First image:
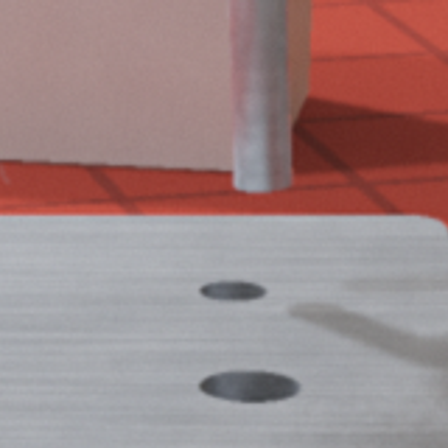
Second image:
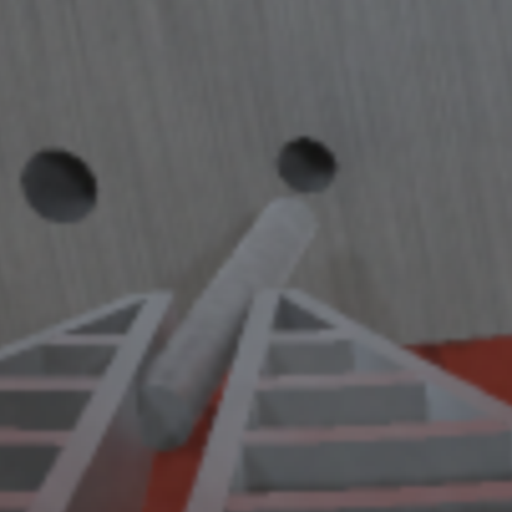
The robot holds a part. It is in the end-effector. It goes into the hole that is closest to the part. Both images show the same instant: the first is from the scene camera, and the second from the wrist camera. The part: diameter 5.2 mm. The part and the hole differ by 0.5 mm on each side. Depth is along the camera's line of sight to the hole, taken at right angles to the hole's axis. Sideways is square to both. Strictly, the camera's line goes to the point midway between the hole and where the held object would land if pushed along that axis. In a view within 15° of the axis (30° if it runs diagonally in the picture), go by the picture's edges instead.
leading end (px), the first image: x=263, y=184
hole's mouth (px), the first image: x=233, y=291
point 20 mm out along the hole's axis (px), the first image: x=240, y=76
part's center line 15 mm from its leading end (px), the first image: x=258, y=20
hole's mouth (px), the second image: x=306, y=166
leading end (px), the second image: x=289, y=222
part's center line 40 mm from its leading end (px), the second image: x=179, y=384
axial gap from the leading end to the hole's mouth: 10.1 mm
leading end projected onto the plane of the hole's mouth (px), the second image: x=309, y=187
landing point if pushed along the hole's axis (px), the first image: x=259, y=291

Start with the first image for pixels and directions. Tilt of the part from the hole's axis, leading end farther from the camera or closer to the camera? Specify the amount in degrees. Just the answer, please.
closer, 0.8 deg

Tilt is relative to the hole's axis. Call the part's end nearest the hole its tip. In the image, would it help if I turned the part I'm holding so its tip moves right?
No

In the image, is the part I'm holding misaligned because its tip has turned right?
Yes
